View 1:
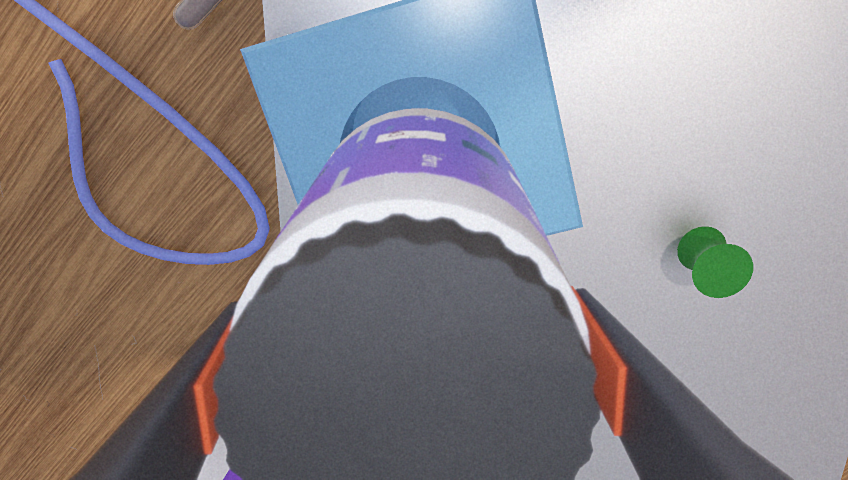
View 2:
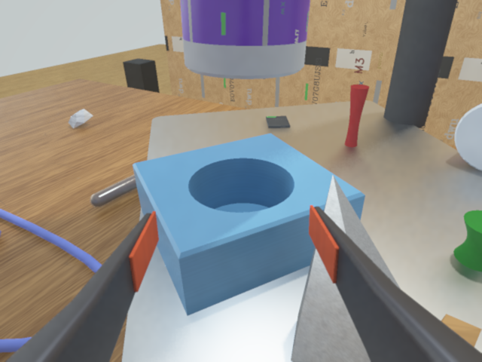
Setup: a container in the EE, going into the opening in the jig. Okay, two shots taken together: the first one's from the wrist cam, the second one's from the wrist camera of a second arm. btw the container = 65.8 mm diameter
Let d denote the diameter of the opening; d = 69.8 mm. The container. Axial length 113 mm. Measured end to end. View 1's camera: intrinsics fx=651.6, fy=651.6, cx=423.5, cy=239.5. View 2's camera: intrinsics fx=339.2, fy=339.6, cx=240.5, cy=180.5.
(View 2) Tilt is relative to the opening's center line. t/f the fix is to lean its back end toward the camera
true
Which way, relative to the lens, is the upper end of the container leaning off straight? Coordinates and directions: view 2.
Away from the lens
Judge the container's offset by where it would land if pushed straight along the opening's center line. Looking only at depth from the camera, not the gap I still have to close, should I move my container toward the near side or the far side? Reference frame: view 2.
Toward the near side.
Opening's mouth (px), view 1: [419, 159]
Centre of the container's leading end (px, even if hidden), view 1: [419, 209]
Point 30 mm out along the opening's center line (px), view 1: [415, 179]
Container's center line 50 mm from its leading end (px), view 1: [415, 269]
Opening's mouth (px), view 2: [241, 181]
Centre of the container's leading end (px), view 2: [244, 67]
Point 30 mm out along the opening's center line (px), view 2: [240, 139]
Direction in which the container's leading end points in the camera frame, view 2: [-0.01, 0.88, 0.48]
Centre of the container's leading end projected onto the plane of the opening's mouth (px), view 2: [245, 179]
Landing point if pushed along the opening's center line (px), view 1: [428, 154]
